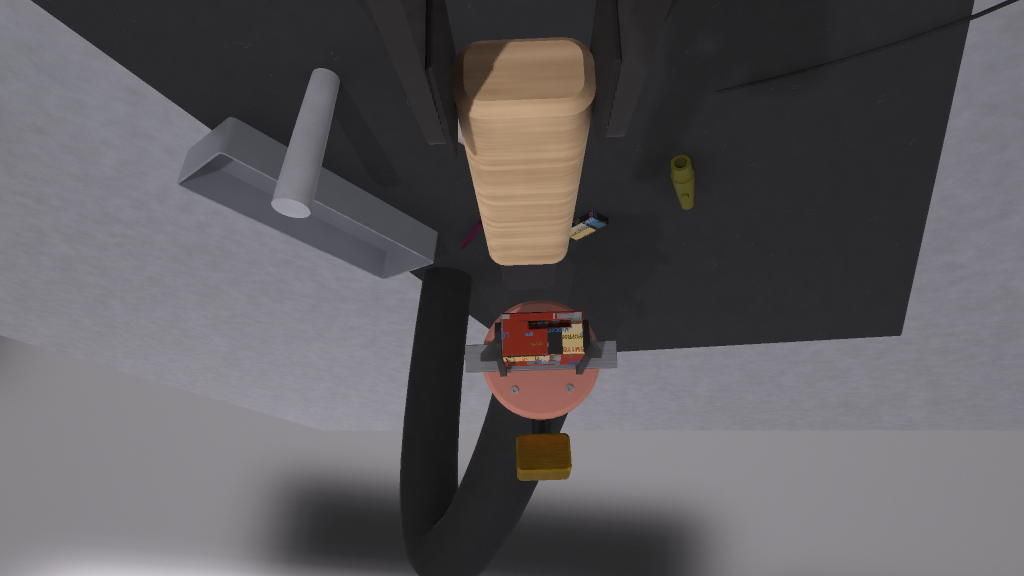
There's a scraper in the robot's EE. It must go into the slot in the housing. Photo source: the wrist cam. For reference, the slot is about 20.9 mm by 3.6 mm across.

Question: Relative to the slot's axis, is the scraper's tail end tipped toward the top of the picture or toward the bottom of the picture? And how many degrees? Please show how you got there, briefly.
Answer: Tip at (529, 288)
50 mm back along its center line: (528, 248)
If it were straight, that would be at (527, 247)
The difference has a component of 0.7 px toward the bottom of the picture
At about 3.13 px/mm, that's 0.7 / 3.13 = 0.2 mm
Its tail end leans asin(0.2 / 50) = 0° that way
Answer: 0 degrees
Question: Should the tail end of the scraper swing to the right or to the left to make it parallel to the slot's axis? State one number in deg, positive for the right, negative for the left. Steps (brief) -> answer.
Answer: Tip at (529, 288)
50 mm back along its center line: (528, 248)
If it were straight, that would be at (527, 247)
The difference has a component of 0.4 px to the right
At about 3.29 px/mm, that's 0.4 / 3.29 = 0.1 mm
Its tail end leans asin(0.1 / 50) = 0° that way
Answer: 0
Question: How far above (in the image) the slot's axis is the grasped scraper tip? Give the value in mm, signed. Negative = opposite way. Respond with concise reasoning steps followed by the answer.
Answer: Tip at (529, 288), slot at (549, 323)
Gap along the axis ≈ 67.9 mm
Pushed straight in, it lands at (530, 323)
Its miss has a component of 0.8 px toward the top of the picture
Scale that way ≈ 2.01 px/mm
Offset = 0.8 / 2.01 = 0.4 mm
Answer: +0.4
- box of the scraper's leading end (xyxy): [510, 287, 547, 289]
